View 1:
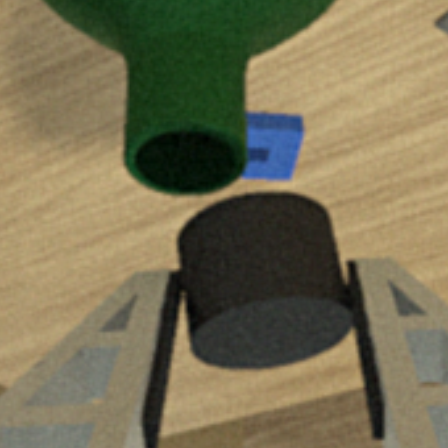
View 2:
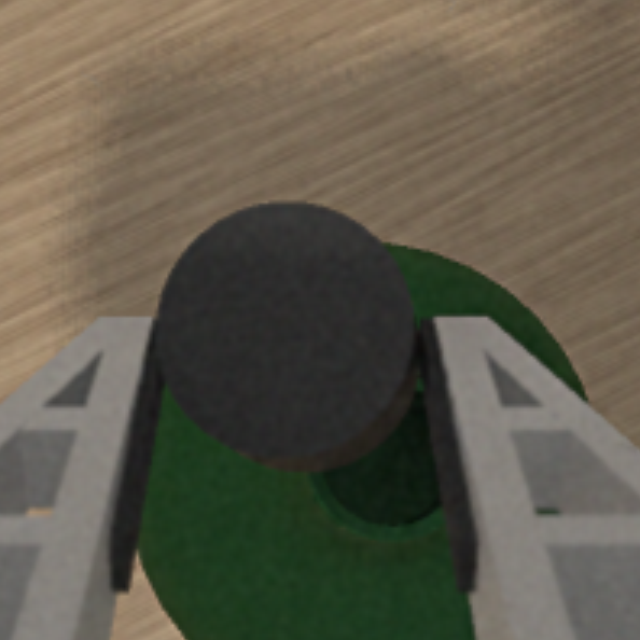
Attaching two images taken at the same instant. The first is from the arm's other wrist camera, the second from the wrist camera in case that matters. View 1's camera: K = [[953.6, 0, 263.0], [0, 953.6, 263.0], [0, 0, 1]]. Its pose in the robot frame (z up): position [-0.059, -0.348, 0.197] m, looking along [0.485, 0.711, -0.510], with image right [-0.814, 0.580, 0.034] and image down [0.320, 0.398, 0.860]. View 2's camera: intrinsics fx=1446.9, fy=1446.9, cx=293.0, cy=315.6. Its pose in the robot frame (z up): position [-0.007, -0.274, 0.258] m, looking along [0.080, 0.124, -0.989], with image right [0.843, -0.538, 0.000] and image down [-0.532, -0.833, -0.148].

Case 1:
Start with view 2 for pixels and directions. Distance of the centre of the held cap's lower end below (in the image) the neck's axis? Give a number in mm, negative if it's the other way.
-8.4

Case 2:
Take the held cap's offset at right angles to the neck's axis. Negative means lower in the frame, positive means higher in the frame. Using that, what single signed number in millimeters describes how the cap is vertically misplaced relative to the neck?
+8.4 mm

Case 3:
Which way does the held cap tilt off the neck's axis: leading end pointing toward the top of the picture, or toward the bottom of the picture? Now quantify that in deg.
2 degrees down

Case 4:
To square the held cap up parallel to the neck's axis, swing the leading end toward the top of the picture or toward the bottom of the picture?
up

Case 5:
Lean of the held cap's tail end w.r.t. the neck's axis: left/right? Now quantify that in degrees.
7 degrees left

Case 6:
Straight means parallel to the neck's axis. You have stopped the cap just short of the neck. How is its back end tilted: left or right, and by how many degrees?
Left, 7°

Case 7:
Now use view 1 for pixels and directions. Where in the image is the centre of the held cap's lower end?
(254, 233)

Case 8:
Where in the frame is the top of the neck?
(185, 162)

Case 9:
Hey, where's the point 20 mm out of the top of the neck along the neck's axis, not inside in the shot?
(184, 300)

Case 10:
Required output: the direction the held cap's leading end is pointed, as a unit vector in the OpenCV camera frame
[-0.16, -0.86, 0.48]

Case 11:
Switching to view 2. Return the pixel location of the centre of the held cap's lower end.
(304, 357)

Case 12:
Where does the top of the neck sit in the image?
(391, 454)

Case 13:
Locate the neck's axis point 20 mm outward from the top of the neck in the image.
(408, 441)

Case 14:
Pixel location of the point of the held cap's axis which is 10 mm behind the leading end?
(291, 338)

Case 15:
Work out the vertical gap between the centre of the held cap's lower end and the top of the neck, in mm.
6.0

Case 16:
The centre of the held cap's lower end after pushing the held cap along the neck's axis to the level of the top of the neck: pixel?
(304, 364)

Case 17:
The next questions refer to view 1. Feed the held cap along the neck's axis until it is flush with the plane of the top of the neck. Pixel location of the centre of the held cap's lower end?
(252, 196)
